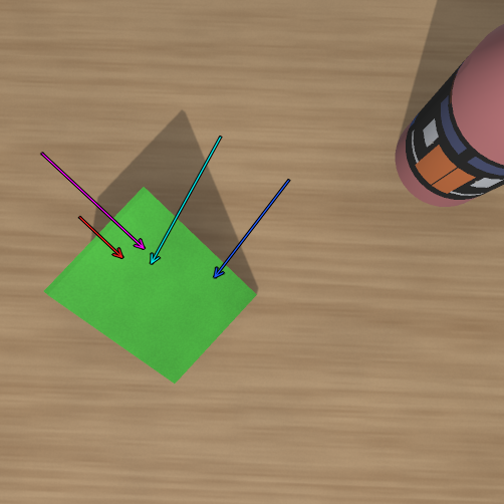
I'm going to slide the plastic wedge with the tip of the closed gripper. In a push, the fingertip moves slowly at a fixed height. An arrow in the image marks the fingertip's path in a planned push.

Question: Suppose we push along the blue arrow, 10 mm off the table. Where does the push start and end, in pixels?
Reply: From (288, 180) to (214, 276)

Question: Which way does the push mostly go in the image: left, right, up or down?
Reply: down

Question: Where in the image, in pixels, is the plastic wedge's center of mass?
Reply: (149, 280)

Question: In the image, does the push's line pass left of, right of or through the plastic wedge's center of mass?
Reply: Right of it

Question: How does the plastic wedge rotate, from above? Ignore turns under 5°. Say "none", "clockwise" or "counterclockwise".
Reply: clockwise
